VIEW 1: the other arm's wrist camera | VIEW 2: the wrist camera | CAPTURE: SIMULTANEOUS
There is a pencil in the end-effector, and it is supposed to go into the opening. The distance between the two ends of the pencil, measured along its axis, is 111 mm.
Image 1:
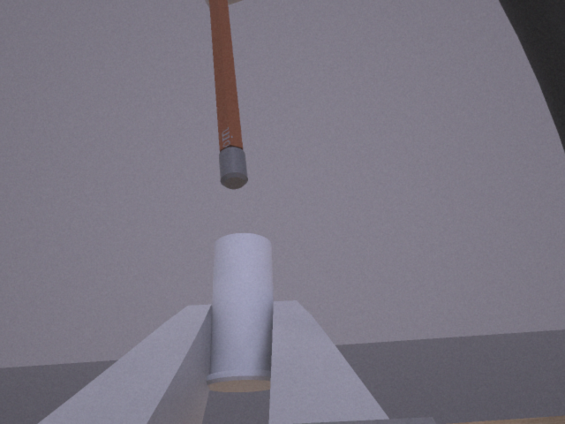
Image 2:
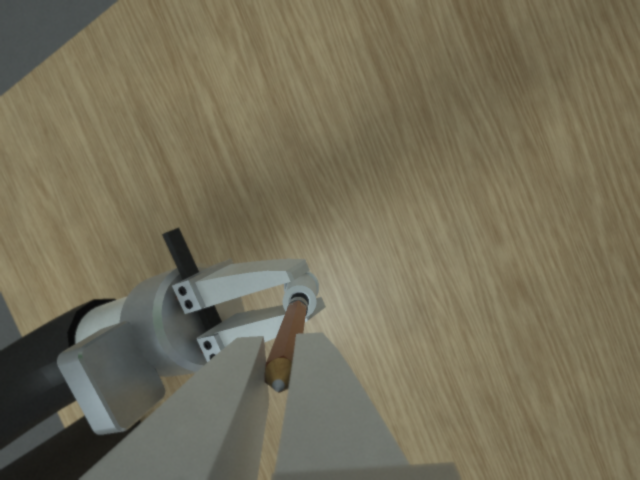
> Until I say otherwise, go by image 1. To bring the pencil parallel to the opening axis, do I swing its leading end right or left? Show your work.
Leading end at (234, 183)
50 mm back along its center line: (224, 65)
If it were straight, that would be at (235, 60)
The difference has a component of 11.7 px left
At about 2.94 px/mm, that's 11.7 / 2.94 = 4.0 mm
Its rear end leans asin(4.0 / 50) = 5° that way, so its leading end points right
=> left
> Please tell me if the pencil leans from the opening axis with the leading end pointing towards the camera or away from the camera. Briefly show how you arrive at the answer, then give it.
Leading end at (234, 183)
50 mm back along its center line: (224, 65)
If it were straight, that would be at (235, 60)
The difference has a component of 4.7 px away from the camera
At about 2.28 px/mm, that's 4.7 / 2.28 = 2.1 mm
Its rear end leans asin(2.1 / 50) = 2° that way, so its leading end points towards the camera
=> towards
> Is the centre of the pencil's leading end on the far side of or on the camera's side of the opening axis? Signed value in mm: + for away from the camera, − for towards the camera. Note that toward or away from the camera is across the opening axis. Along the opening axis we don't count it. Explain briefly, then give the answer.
Image 1: leading end at (234, 183), opening at (243, 246)
Image 2: leading end at (298, 306), opening at (299, 302)
Let g be the gap along the axis, d the offset away from image 1's camera, and s the offset to the right in image 1
s ≈ -2.4 mm
In image 1 it looks 17.9 mm out along the axis: 0.9 g - 0.43 d = 17.9
In image 2 it looks -0.3 mm across the axis (right is positive): 0.8 d + 0.6 s = -0.3
Solving: g = 20.6 mm, d = 1.4 mm
=> 1.4
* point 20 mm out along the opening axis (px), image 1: (243, 182)
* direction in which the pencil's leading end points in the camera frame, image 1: [0.13, 0.84, -0.52]
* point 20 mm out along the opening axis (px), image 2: (298, 312)
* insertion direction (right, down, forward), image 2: [-0.01, -0.10, 0.99]
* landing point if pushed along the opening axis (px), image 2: (299, 295)
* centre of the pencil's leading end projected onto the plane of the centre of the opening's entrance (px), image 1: (233, 248)
